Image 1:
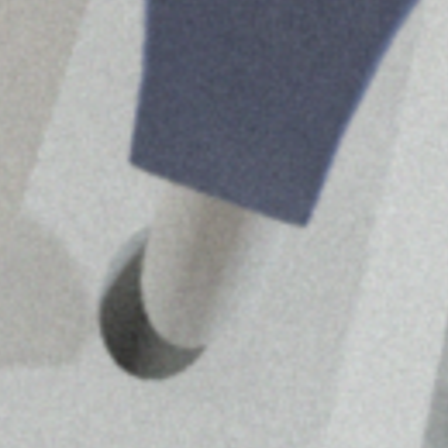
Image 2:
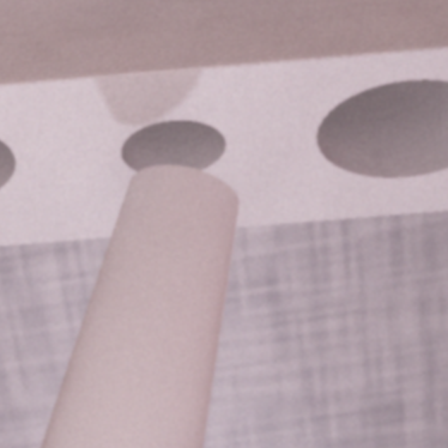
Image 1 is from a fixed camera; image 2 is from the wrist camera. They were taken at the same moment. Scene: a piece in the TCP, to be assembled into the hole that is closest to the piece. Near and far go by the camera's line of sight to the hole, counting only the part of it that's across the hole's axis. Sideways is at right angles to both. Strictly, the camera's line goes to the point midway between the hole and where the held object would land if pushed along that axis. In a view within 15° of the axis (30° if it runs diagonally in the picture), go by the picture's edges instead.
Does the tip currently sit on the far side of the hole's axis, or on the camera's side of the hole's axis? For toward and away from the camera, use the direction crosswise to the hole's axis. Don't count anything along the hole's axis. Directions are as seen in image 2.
far side

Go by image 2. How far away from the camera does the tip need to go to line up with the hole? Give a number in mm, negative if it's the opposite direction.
-2.9

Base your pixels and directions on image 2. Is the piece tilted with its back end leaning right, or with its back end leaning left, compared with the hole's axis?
left

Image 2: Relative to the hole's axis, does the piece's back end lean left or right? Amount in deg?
19° left

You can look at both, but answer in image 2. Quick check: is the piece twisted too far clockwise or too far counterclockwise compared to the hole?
clockwise
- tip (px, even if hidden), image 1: (209, 256)
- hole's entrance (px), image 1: (161, 298)
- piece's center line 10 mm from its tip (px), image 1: (219, 227)
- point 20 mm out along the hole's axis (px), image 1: (196, 175)
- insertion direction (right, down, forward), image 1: [-0.03, 0.59, 0.80]
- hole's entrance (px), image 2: (173, 148)
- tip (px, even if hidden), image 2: (184, 191)
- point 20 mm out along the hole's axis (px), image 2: (199, 215)
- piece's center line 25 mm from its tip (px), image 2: (161, 286)
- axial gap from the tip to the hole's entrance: 8.6 mm
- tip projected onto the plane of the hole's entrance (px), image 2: (173, 164)
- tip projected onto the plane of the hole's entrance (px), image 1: (193, 308)

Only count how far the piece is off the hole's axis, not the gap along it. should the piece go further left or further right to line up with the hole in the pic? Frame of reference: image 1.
further left

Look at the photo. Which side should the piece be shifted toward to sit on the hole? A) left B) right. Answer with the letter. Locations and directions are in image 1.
A
